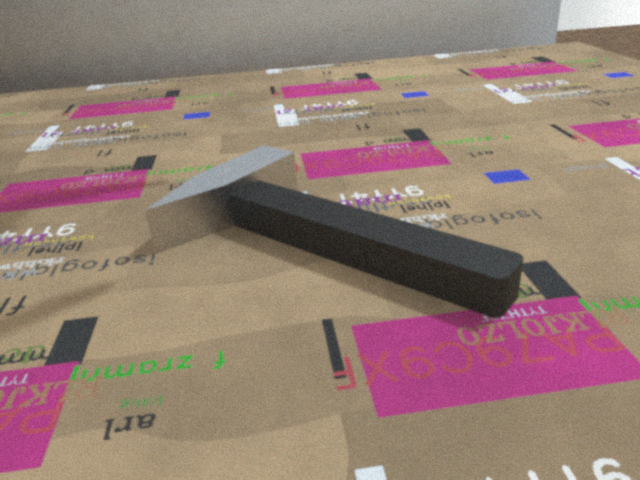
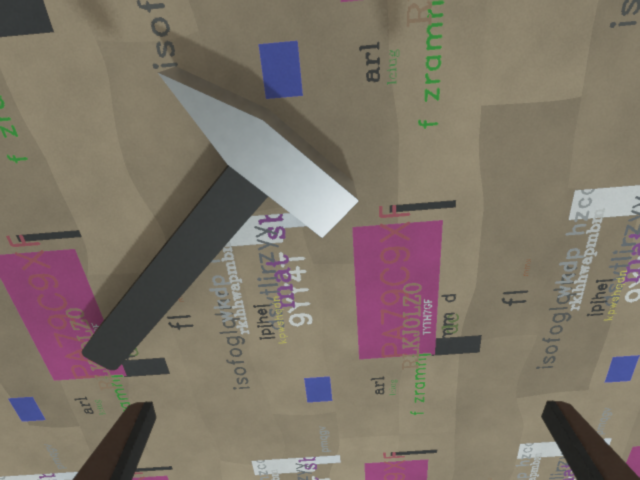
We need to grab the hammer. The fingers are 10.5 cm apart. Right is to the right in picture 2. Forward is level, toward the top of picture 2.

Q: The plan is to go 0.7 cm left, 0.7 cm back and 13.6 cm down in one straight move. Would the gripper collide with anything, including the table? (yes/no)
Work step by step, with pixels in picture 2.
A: Path of the gripper's tip: [350, 408] to [320, 219]
Height above the table: 12.5 cm to -1.1 cm
After 10.6 cm, a finger hits the hammer at [214, 236].
Answer: yes
